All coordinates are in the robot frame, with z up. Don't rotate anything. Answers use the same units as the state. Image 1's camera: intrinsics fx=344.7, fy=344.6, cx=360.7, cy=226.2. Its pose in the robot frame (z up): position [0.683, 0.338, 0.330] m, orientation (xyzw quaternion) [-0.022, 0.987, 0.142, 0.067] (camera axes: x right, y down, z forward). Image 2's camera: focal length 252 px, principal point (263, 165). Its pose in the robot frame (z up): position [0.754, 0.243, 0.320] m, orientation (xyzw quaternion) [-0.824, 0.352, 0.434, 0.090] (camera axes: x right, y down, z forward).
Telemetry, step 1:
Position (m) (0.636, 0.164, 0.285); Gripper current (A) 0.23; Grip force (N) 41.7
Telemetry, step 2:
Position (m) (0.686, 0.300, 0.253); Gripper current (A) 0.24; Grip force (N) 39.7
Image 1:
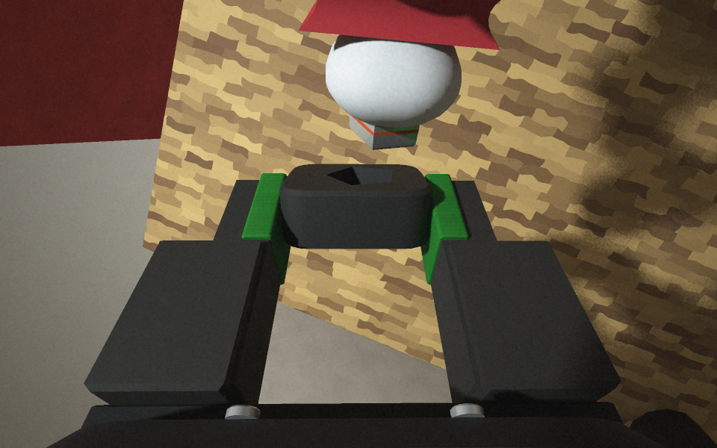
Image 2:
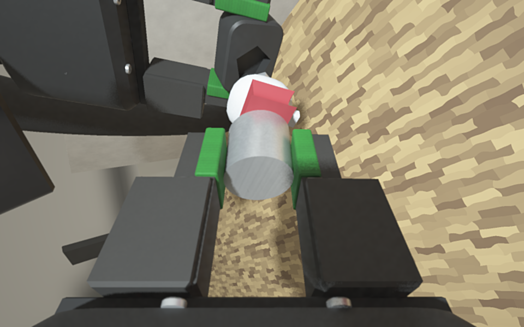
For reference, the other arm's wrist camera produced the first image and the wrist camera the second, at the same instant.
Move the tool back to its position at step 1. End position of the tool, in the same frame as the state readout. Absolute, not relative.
(0.636, 0.164, 0.285)
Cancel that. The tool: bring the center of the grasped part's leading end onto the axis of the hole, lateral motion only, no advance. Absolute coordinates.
(0.692, 0.300, 0.254)
